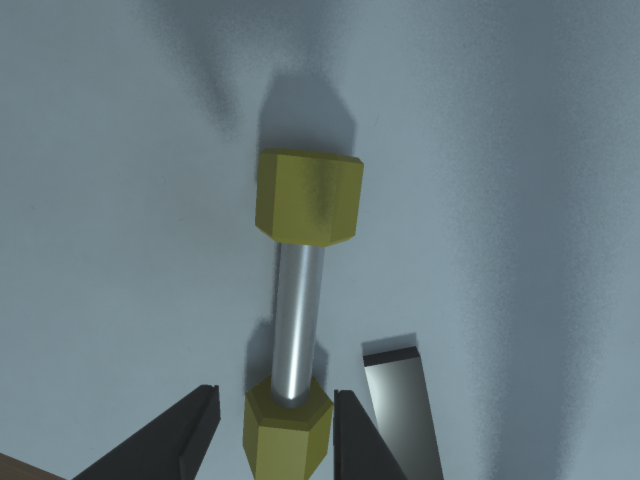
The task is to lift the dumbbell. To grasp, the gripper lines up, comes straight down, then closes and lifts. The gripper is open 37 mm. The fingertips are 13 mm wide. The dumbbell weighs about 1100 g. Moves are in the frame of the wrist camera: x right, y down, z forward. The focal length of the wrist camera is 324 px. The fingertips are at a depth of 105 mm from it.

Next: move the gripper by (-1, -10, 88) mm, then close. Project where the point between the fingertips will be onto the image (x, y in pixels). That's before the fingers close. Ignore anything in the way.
(294, 312)

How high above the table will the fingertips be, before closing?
17 mm

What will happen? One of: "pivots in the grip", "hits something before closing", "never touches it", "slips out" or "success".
success

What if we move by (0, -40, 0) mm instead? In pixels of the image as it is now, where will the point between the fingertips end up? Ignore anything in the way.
(276, 280)

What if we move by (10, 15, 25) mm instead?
(309, 409)

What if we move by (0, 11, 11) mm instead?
(279, 420)
